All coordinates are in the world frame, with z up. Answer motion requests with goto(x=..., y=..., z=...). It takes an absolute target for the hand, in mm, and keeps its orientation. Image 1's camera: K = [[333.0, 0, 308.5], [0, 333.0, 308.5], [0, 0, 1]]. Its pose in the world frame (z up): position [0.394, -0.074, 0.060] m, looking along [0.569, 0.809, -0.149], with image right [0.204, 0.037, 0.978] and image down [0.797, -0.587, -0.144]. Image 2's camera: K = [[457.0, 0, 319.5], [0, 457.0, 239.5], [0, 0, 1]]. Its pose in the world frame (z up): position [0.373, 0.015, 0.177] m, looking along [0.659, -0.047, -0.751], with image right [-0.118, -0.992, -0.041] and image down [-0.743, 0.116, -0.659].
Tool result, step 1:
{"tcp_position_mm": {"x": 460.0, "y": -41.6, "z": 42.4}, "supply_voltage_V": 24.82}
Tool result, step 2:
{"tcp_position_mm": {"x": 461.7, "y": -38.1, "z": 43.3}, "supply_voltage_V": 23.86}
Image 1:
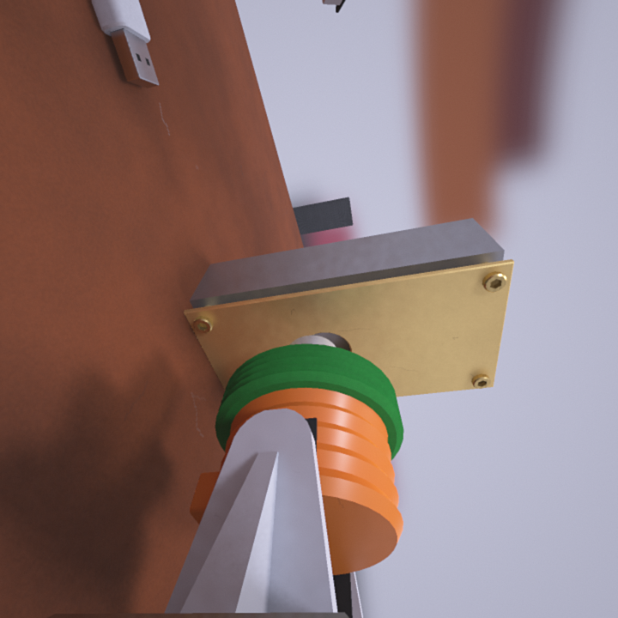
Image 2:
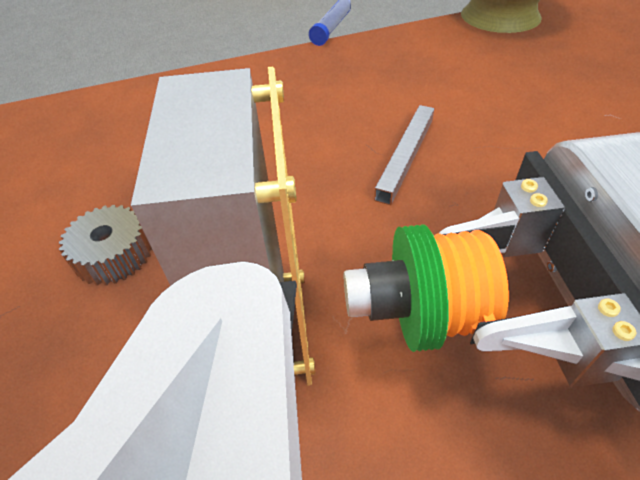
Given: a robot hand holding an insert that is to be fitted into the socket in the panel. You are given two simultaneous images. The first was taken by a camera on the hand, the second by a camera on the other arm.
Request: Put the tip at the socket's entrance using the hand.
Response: goto(x=476.2, y=-22.3, z=44.8)
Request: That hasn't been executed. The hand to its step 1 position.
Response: goto(x=460.0, y=-41.6, z=42.4)
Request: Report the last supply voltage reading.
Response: 23.86 V
